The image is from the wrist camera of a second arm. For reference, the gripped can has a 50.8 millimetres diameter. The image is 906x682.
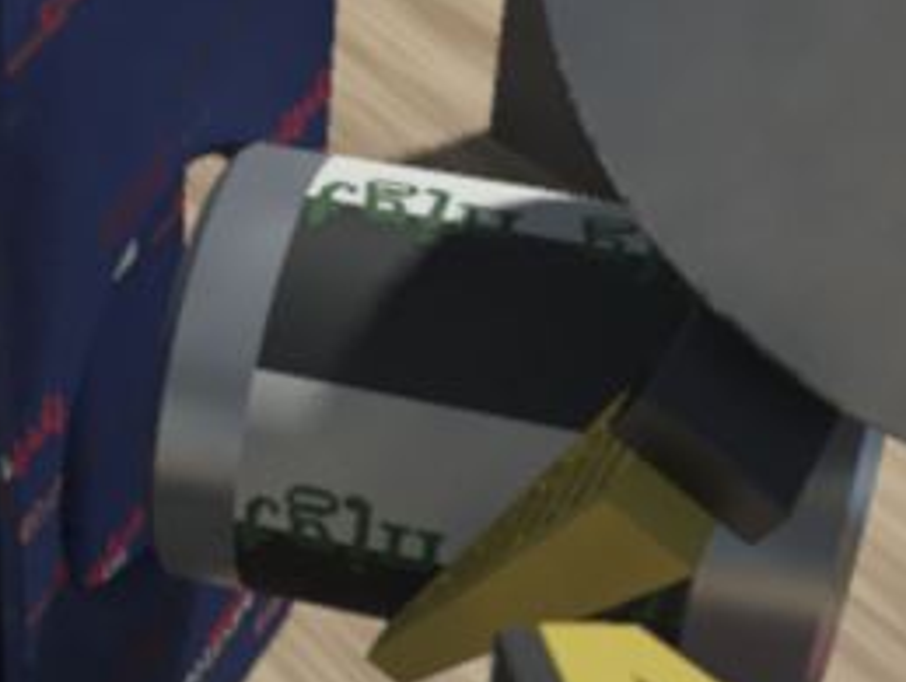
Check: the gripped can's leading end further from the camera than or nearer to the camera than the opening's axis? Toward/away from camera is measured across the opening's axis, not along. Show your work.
Leading end at (202, 357), opening at (172, 378)
Gap along the axis ≈ 3.8 mm
Pushed straight in, it lands at (173, 349)
Its miss has a component of 7.9 px nearer to the camera
Scale that way ≈ 2.89 px/mm
Offset = 7.9 / 2.89 = 2.7 mm
So: Nearer
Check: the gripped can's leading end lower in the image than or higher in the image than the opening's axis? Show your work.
Leading end at (202, 357), opening at (172, 378)
Gap along the axis ≈ 3.8 mm
Pushed straight in, it lands at (173, 349)
Its miss has a component of 28.8 px toward the top of the picture
Scale that way ≈ 8.54 px/mm
Offset = 28.8 / 8.54 = 3.4 mm
So: Higher
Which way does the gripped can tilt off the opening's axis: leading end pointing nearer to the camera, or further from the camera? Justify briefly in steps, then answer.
If it were straight, the gripped can would be seen about 71° from end-on
It's seen about 78° from end-on
Its tail end leans 78 - 71 = 7° further from the camera, so its leading end points nearer to the camera
So: Nearer
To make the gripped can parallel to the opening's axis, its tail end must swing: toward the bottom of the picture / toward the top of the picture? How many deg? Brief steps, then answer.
Leading end at (202, 357)
50 mm back along its center line: (637, 443)
If it were straight, that would be at (620, 483)
The difference has a component of 44.6 px toward the top of the picture
At about 9.18 px/mm, that's 44.6 / 9.18 = 4.9 mm
Its tail end leans asin(4.9 / 50) = 6° that way, so its leading end points toward the bottom of the picture
So: Down, 6 degrees
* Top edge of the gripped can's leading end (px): (245, 159)
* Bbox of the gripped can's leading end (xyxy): [142, 158, 258, 553]
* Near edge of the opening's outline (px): (93, 355)
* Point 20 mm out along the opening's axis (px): (329, 426)
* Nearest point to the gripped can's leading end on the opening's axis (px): (201, 387)
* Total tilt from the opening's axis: 9 degrees
